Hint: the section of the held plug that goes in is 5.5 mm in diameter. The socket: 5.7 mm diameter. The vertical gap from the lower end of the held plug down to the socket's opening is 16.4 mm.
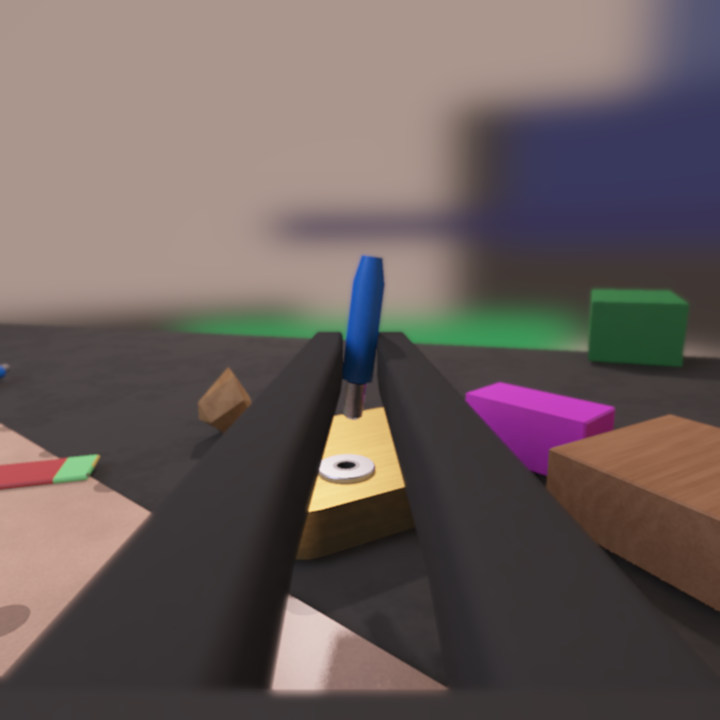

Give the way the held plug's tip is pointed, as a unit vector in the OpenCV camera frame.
[-0.12, 0.98, 0.18]
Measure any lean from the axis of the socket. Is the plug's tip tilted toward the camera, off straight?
Yes.
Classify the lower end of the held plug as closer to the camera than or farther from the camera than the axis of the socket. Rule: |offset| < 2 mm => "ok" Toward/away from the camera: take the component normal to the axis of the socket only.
closer
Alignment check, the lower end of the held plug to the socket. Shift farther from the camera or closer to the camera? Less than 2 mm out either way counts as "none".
farther
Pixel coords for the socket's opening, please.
(346,465)
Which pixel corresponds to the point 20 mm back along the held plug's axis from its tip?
(360,347)
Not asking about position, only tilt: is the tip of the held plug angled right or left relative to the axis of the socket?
left
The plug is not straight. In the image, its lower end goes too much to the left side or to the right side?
left
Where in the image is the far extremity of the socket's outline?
(346,461)
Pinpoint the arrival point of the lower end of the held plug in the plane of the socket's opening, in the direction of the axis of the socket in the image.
(353,472)
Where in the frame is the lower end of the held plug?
(352,417)
